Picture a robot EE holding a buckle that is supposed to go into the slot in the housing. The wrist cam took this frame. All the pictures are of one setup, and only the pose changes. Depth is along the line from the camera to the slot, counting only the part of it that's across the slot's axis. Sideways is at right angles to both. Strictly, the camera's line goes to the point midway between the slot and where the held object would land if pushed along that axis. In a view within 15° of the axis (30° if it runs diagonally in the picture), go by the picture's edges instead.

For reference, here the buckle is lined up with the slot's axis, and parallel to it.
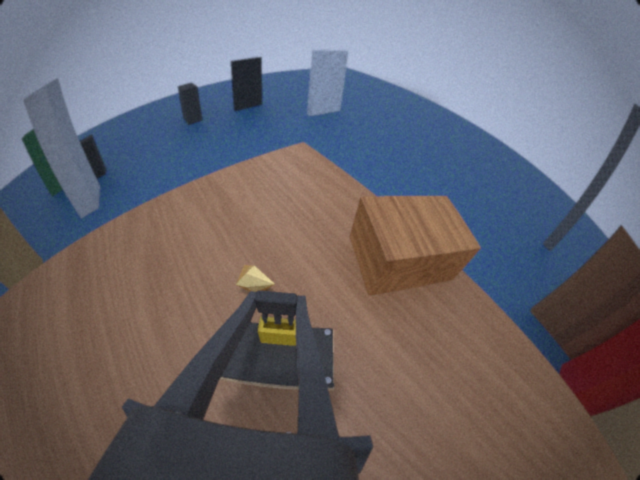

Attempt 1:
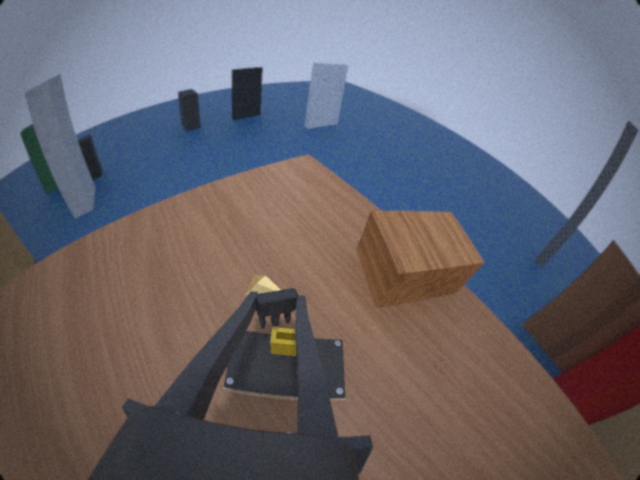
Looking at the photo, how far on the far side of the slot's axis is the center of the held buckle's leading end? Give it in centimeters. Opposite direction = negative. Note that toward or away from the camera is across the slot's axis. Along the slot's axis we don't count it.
0.5

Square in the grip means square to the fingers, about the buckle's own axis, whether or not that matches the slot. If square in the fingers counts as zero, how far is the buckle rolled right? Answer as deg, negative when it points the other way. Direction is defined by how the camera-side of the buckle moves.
23

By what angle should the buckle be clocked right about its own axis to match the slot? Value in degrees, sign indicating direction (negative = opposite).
-23

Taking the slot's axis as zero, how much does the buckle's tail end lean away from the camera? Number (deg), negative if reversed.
3
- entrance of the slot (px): (291, 336)

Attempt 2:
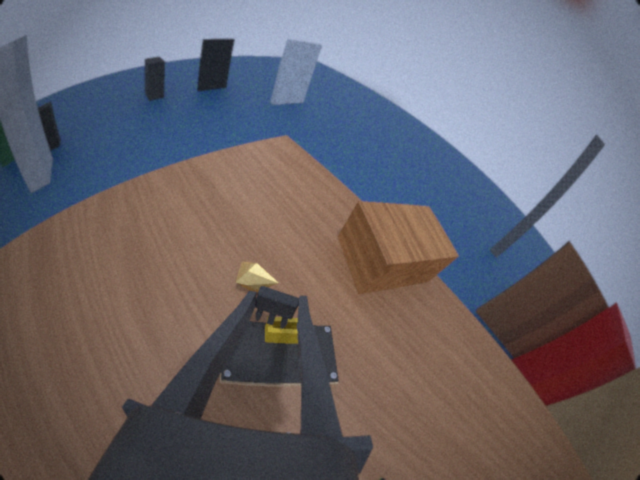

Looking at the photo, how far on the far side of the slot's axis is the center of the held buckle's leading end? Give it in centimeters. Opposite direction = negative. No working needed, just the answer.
-0.7

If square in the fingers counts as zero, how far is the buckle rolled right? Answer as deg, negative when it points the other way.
-7

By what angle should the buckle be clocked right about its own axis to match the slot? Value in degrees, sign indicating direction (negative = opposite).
15

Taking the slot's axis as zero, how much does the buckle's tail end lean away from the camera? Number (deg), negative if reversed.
5
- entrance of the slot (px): (287, 325)

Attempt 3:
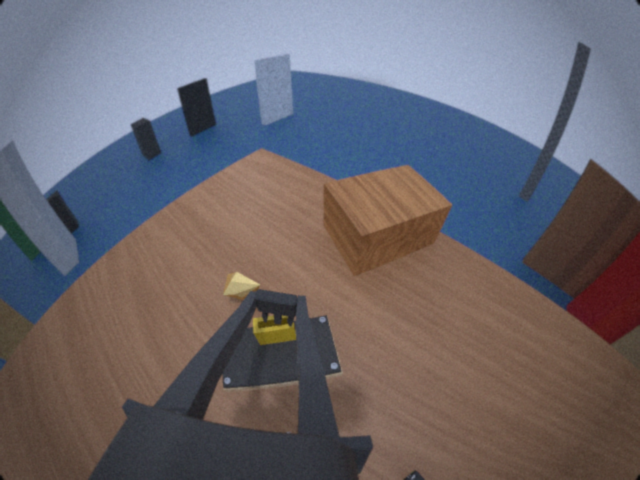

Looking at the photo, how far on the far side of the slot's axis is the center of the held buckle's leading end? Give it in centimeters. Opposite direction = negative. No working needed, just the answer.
-0.4

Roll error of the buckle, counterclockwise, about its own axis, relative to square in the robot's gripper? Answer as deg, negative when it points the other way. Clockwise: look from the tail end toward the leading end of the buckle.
-5

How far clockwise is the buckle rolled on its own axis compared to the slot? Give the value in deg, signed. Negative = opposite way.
17

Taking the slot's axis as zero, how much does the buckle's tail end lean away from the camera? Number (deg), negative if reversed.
-4
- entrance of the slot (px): (272, 323)

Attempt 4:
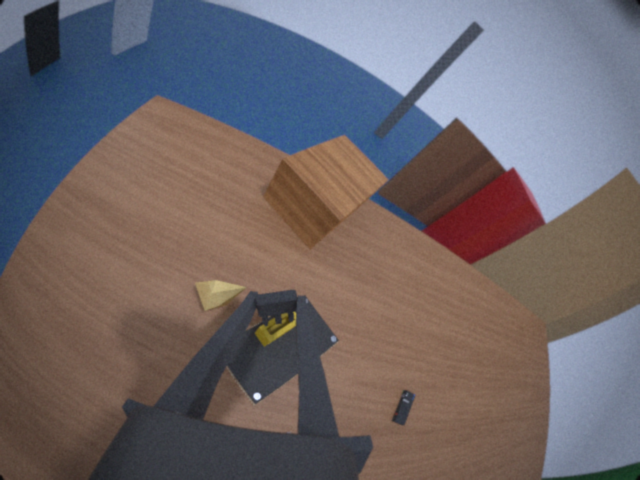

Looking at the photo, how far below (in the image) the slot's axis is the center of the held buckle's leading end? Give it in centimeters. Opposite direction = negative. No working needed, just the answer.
-0.1

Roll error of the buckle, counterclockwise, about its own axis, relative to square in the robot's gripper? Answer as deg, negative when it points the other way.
16

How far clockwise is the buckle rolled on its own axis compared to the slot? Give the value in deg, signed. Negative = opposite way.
28

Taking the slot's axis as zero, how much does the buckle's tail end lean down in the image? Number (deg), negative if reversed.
-11
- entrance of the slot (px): (281, 324)
